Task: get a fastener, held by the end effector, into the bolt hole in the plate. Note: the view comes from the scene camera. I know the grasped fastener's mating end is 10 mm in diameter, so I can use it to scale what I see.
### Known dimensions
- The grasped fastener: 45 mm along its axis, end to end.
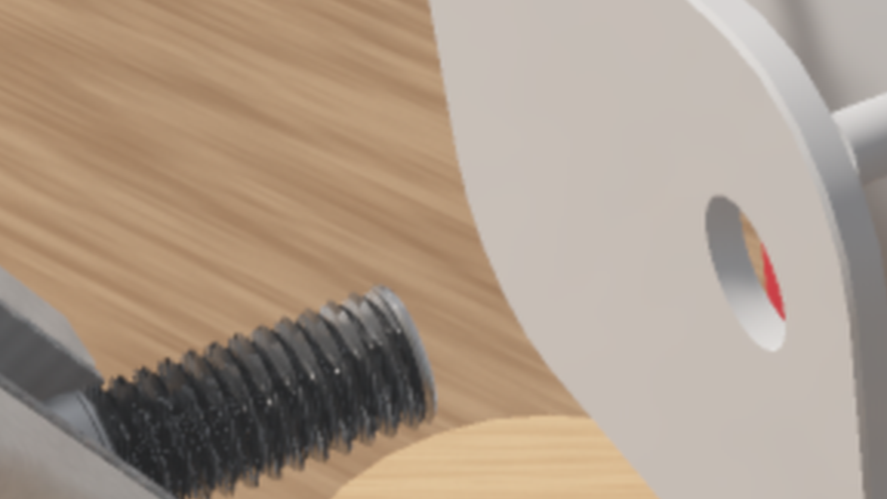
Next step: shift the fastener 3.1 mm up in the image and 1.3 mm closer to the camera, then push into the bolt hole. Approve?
No. That move goes the wrong way. Move the fastener 3.1 mm down in the image and 1.3 mm closer to the camera. Then guide it straight in.
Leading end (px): [407, 352]
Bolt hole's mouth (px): [744, 273]
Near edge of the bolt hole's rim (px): [771, 263]
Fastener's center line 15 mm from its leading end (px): [190, 430]
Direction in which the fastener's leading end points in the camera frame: [0.85, -0.35, 0.40]
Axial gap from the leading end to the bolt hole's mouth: 23.4 mm
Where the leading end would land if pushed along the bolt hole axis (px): [722, 232]
